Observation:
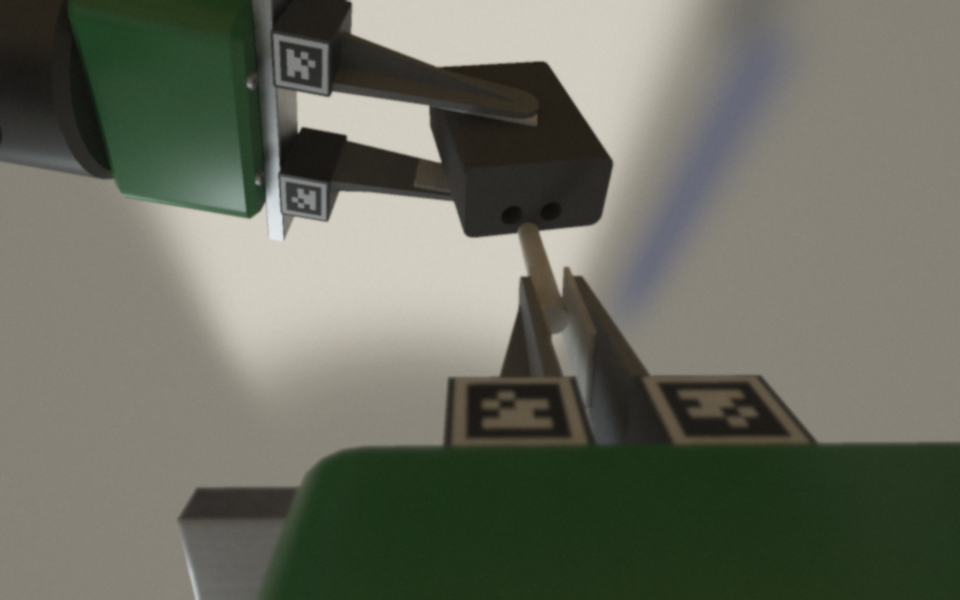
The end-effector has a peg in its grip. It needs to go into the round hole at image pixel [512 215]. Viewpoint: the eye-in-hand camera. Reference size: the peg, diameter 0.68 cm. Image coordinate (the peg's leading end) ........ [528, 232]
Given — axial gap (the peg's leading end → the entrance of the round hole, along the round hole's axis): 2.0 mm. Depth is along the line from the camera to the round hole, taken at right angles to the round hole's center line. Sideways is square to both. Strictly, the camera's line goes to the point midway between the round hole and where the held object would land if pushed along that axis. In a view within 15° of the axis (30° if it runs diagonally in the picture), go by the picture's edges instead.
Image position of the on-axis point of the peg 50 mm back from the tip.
[545, 292]
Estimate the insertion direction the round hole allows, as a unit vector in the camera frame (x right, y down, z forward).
[-0.21, -0.69, 0.69]
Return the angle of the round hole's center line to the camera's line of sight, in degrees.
40°
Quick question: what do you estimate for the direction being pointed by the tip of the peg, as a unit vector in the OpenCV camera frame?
[-0.01, -0.39, 0.92]
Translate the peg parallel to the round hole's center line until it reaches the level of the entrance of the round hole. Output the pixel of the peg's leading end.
[526, 228]
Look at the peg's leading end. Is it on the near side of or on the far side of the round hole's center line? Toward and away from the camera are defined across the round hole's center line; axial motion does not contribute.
Far side
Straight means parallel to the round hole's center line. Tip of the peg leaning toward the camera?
No
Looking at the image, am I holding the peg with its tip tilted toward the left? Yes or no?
No
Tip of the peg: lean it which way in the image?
Left
